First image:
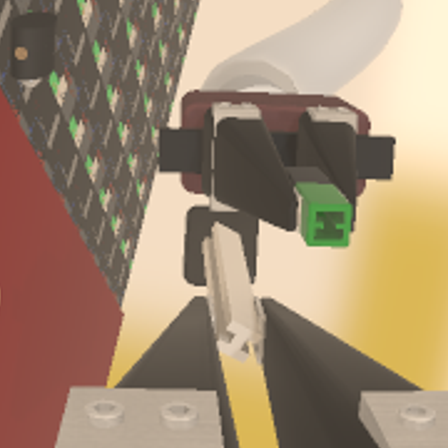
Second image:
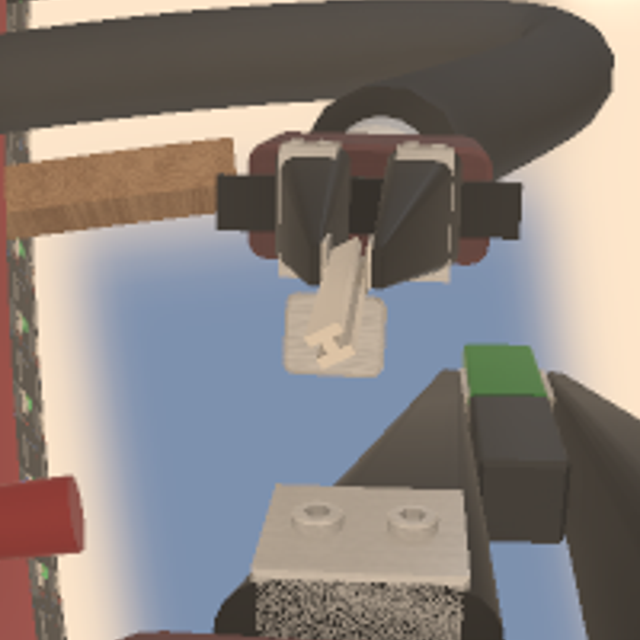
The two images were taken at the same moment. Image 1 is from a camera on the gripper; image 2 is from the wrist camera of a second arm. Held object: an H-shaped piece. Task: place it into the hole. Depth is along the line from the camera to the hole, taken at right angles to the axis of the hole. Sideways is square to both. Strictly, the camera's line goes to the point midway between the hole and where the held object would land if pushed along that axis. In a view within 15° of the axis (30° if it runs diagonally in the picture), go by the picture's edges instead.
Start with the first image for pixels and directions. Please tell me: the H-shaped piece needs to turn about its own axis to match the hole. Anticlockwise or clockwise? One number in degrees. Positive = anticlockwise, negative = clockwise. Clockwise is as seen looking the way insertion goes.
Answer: 28

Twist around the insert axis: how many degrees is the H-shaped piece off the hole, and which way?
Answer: 28°, clockwise

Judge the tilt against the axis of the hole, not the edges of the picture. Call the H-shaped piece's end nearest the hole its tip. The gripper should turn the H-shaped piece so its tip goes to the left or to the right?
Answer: So the tip goes to the left.

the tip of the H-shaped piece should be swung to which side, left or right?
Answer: left

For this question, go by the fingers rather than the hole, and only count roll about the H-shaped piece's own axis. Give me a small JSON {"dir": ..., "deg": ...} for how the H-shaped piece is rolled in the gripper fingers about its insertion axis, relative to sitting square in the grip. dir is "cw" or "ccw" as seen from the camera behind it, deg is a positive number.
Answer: {"dir": "cw", "deg": 28}

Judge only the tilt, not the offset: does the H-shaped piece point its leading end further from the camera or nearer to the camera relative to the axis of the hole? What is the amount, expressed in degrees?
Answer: nearer, 4°
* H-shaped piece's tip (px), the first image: [220, 239]
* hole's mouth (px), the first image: [329, 225]
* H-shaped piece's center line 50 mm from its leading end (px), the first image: [235, 323]
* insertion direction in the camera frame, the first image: [0.01, -0.29, 0.96]
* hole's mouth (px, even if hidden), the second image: [496, 376]
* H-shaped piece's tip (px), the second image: [330, 346]
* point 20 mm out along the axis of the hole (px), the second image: [489, 343]
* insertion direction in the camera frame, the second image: [0.01, 0.27, -0.96]
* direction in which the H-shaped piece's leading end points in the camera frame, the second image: [0.00, 0.34, -0.94]
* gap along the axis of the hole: 7.9 mm
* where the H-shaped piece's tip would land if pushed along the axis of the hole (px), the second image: [326, 359]
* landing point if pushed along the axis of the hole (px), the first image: [219, 230]
